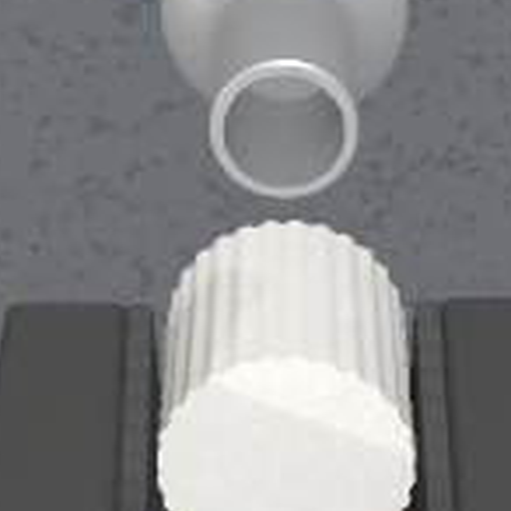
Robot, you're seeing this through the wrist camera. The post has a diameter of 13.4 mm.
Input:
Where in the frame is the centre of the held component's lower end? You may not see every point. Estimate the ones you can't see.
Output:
(286, 326)

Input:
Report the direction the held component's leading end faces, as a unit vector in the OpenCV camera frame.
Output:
[-0.02, -0.61, 0.80]

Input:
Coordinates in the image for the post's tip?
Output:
(284, 132)

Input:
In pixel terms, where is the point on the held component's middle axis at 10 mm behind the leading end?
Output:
(286, 397)

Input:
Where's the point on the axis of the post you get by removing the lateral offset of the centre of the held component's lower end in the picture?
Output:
(283, 326)

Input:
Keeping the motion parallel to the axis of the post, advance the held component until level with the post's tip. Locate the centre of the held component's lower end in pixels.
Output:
(286, 132)

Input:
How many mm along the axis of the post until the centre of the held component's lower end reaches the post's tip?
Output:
34 mm
